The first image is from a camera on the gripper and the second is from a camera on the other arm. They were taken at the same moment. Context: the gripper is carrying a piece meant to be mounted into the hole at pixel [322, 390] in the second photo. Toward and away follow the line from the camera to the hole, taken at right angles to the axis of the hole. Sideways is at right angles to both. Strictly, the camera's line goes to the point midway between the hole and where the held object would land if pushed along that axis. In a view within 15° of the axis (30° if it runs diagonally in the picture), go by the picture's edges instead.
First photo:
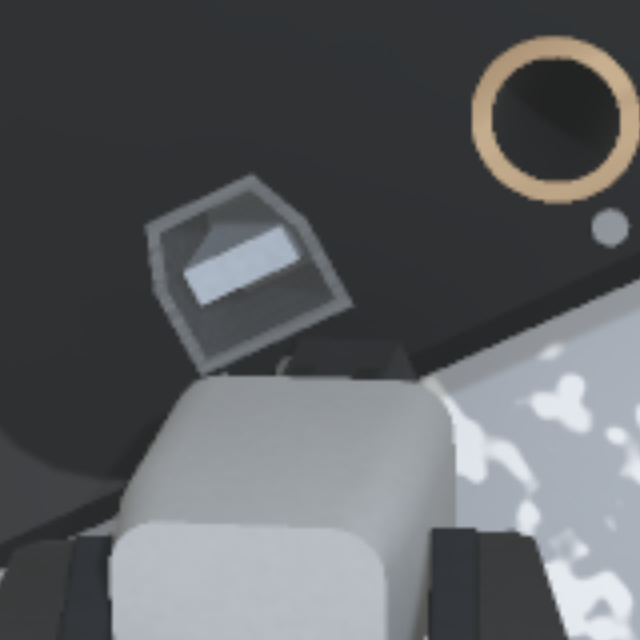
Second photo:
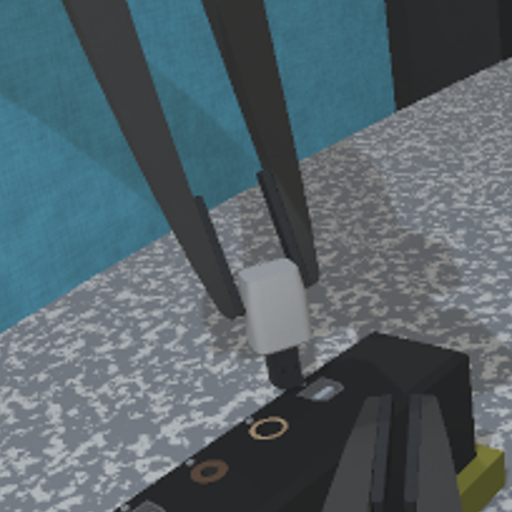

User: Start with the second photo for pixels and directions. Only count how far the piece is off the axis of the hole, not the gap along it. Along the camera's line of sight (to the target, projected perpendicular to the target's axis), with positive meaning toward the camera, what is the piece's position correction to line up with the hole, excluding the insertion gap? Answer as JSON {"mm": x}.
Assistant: {"mm": 5}

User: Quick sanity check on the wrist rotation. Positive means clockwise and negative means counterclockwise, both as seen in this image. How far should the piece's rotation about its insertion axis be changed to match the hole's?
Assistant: -27°

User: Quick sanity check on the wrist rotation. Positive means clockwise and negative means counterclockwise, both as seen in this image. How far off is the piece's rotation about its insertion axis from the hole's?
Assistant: 27°

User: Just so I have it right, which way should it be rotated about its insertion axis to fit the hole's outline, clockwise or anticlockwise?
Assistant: Anticlockwise

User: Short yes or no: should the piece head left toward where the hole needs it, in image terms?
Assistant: No

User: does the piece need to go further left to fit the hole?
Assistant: no

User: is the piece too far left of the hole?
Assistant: yes
